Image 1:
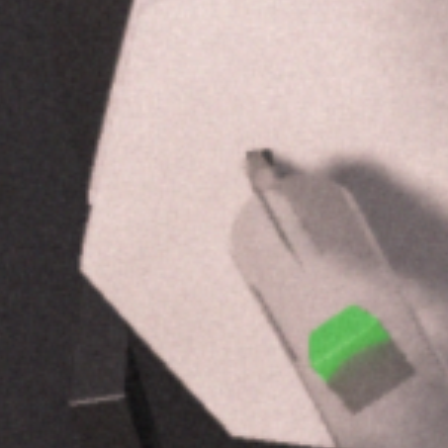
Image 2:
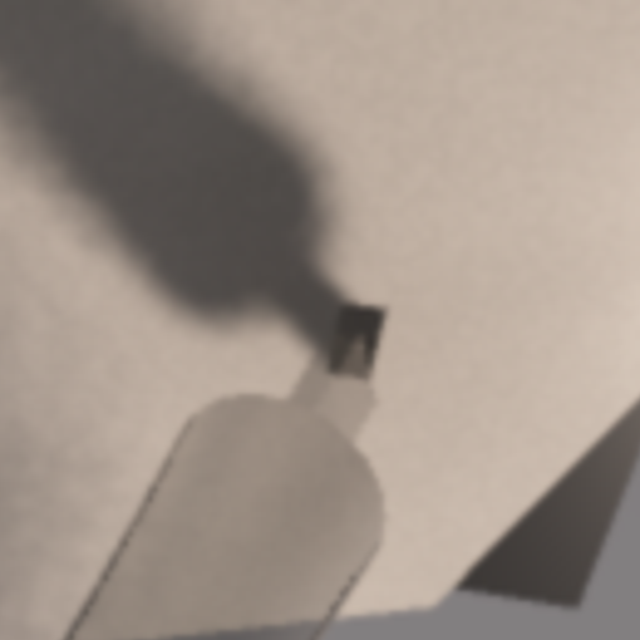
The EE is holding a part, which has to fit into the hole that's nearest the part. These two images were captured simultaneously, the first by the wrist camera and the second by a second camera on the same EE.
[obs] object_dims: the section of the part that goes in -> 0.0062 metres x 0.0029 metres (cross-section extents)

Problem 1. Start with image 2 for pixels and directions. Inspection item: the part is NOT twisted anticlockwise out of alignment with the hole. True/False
False
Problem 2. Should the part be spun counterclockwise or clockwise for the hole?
Clockwise
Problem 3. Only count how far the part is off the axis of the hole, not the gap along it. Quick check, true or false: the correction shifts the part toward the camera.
True
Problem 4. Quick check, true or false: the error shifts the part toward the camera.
False
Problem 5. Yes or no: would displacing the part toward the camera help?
Yes
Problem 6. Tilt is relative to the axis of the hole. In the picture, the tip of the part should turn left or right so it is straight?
left
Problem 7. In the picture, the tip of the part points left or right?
right
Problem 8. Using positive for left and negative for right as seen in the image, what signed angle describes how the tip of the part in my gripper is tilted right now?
-14.5°
